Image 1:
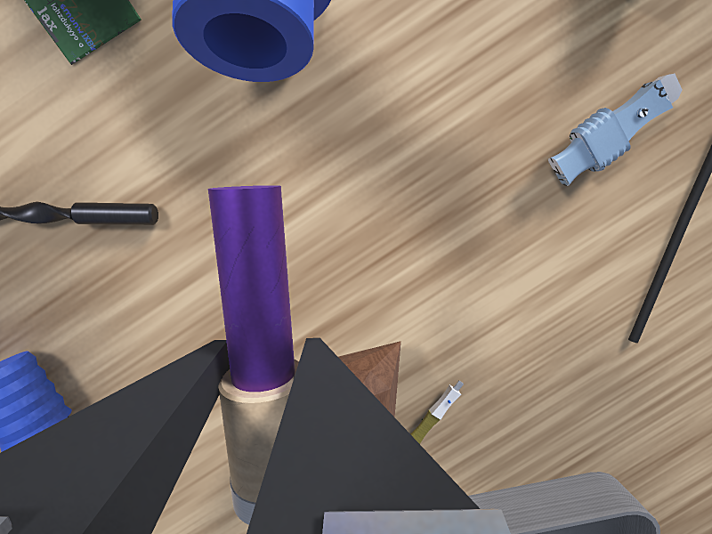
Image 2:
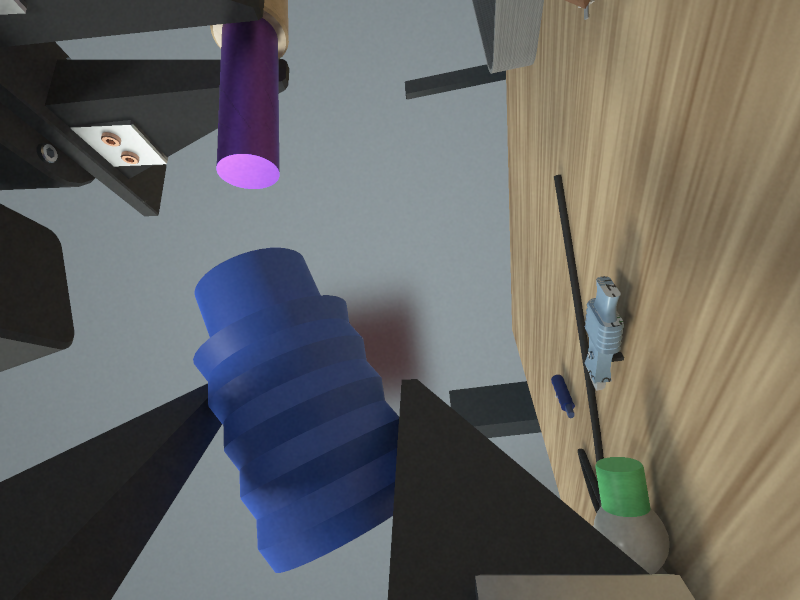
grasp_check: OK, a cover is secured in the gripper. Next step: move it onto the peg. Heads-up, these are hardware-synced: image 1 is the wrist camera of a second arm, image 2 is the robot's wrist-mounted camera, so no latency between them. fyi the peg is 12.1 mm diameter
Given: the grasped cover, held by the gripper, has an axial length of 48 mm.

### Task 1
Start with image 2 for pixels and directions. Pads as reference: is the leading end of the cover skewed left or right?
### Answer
left

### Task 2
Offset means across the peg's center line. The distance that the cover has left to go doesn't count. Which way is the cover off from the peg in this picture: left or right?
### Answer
right

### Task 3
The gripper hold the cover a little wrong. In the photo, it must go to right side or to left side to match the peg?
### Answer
Left side

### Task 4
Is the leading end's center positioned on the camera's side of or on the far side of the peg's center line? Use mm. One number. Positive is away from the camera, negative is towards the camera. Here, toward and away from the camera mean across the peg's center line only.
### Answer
+2

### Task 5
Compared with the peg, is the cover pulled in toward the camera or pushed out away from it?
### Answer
Pushed out

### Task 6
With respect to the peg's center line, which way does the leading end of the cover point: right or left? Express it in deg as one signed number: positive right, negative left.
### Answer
-19.5

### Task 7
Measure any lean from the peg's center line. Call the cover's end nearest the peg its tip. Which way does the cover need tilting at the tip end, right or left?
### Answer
Right

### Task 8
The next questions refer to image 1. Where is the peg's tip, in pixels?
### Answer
(245, 187)

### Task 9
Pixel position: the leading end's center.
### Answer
(246, 43)

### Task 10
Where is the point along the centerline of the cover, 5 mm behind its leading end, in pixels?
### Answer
(246, 14)

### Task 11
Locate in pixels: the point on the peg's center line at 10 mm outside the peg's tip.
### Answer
(239, 125)

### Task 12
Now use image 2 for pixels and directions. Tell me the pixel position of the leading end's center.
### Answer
(252, 278)

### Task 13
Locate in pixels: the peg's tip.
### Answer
(248, 172)

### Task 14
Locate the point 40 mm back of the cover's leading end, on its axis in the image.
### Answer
(334, 478)

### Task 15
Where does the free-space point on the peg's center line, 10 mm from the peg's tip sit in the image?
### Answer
(248, 216)

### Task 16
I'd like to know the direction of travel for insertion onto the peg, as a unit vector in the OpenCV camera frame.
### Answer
[-0.09, -0.95, 0.30]

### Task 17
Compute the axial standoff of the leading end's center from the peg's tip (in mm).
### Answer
22 mm

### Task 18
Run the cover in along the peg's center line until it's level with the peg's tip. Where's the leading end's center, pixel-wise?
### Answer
(253, 179)

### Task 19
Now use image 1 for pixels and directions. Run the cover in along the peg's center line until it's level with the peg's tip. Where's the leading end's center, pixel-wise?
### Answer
(259, 186)
